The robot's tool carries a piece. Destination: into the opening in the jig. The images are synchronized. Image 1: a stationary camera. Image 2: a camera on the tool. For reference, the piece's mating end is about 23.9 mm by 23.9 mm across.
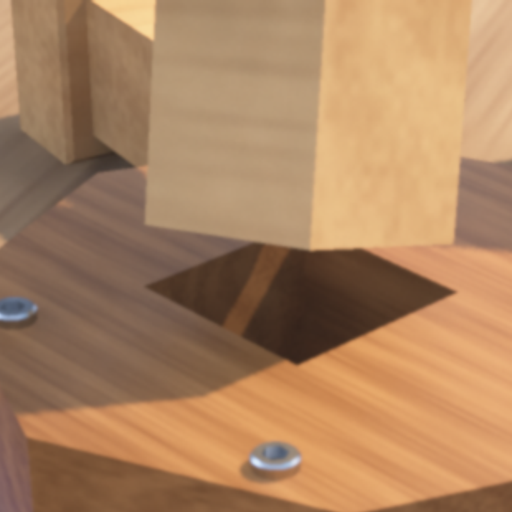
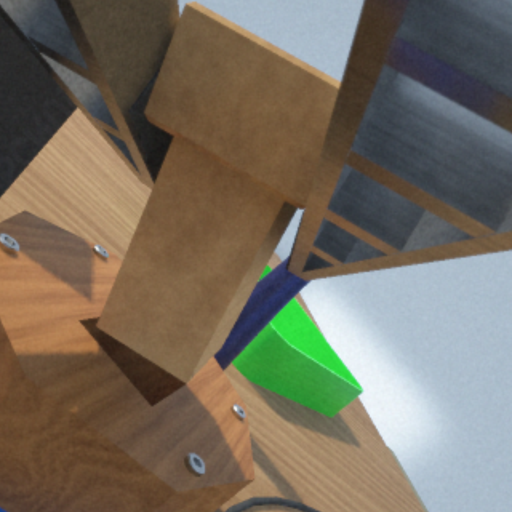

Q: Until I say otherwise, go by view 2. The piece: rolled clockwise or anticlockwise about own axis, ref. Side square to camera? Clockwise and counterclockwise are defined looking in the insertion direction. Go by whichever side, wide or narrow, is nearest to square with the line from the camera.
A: clockwise

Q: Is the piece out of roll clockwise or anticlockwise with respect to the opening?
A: anticlockwise

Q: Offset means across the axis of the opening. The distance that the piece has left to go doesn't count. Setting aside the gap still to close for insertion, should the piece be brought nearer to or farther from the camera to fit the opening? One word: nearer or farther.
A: nearer

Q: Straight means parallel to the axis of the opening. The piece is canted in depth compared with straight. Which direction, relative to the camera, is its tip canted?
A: Away from the camera

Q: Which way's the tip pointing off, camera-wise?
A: Away from the camera.

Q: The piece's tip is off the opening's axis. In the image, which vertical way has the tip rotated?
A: Down

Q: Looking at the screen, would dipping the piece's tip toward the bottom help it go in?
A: No
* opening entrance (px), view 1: (301, 289)
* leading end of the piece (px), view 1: (300, 234)
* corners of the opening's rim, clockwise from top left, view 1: (143, 286), (305, 221), (458, 292), (297, 366)
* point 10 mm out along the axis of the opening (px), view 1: (301, 207)
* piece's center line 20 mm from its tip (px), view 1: (312, 47)
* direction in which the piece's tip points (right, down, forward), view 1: [-0.07, 0.97, 0.21]
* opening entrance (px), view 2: (138, 354)
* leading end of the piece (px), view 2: (163, 337)
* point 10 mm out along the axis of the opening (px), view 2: (166, 327)
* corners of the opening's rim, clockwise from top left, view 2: (78, 320), (127, 312), (188, 383), (151, 407)
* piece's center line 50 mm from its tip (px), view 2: (260, 138)
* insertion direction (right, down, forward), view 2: [-0.72, 0.65, 0.24]
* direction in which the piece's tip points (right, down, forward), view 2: [-0.45, 0.79, 0.41]
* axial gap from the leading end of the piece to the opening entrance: 7.4 mm
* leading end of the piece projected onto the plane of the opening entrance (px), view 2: (142, 357)
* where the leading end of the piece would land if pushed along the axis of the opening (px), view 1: (300, 295)
